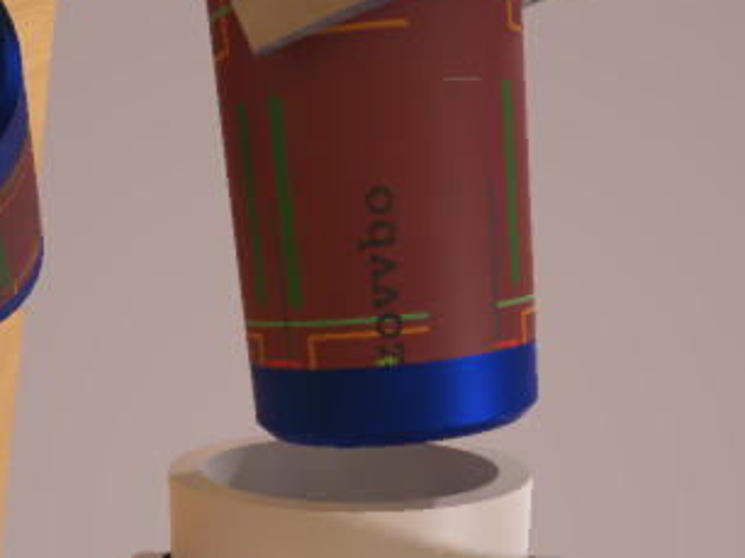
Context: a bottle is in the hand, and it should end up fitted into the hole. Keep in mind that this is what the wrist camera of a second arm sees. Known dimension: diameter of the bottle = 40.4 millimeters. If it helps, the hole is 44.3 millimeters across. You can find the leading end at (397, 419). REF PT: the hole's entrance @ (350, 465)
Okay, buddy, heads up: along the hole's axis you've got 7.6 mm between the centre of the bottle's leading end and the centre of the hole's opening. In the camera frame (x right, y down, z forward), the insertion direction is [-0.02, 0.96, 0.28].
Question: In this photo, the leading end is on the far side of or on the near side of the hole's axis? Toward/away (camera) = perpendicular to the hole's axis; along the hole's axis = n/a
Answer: Near side
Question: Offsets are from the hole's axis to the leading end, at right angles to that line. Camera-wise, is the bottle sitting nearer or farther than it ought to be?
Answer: nearer
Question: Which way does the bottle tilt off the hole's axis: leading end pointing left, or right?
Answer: Right
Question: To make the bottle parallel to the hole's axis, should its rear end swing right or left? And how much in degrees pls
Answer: 6 degrees right
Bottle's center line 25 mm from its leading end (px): (382, 240)
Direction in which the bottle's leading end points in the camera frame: [0.09, 0.95, 0.28]
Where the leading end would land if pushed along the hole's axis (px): (396, 471)
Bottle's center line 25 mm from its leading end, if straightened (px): (401, 240)
